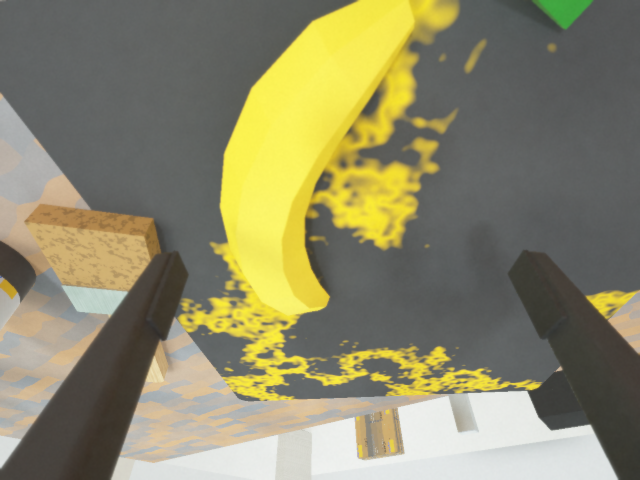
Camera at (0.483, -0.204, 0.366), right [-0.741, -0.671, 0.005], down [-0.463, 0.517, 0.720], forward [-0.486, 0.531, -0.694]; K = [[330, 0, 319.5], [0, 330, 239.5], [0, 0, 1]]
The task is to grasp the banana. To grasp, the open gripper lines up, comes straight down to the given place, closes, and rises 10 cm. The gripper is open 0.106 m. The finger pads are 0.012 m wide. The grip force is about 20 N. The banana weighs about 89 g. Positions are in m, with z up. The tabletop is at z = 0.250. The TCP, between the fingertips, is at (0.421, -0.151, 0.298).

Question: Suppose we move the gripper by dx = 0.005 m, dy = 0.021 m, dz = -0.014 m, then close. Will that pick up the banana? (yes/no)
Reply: no
